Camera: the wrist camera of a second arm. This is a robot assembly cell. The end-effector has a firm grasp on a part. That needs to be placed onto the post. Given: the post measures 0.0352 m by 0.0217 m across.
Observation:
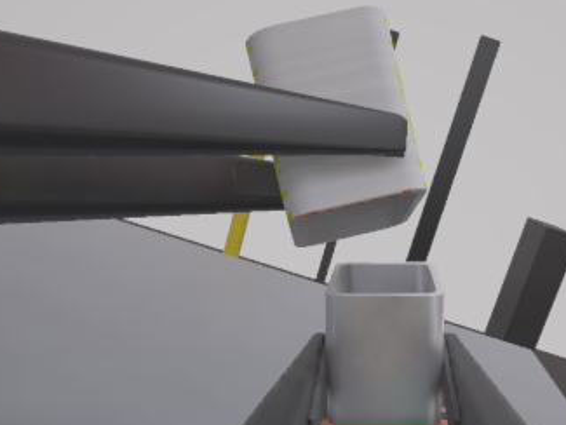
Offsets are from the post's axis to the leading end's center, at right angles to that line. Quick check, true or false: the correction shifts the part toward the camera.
True
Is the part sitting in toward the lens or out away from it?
out
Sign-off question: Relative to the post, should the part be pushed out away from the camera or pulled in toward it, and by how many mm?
In toward the camera, 7 mm
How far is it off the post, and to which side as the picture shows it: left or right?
6 mm to the left
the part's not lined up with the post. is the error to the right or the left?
to the left
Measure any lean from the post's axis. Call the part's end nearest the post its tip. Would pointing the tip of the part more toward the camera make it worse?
Yes
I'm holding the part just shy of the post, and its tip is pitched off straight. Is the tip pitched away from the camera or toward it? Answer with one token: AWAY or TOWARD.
TOWARD
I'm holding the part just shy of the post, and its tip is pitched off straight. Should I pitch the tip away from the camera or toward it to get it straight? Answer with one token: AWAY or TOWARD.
AWAY
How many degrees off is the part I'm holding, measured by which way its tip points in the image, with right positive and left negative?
13°
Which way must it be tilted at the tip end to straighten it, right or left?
left
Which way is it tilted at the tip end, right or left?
right
